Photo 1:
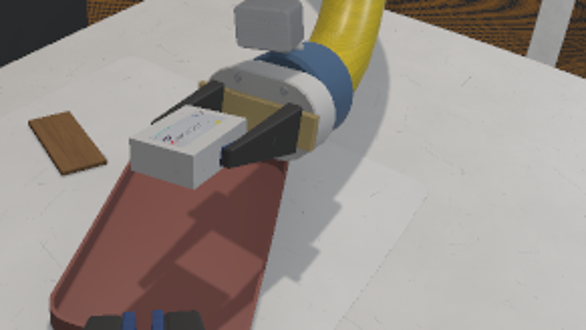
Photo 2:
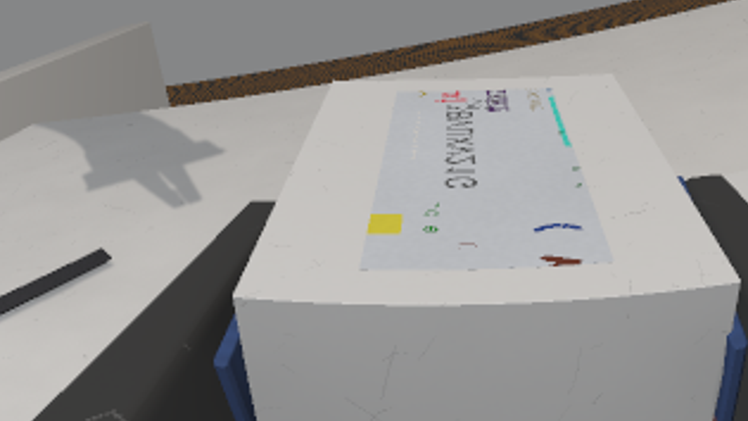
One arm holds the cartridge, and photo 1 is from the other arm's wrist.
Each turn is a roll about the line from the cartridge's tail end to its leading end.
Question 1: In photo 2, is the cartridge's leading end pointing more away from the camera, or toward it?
away
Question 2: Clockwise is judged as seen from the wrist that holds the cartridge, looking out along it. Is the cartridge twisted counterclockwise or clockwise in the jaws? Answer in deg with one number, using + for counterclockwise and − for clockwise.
-4
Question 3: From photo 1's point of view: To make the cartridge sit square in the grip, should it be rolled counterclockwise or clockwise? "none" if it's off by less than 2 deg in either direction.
clockwise
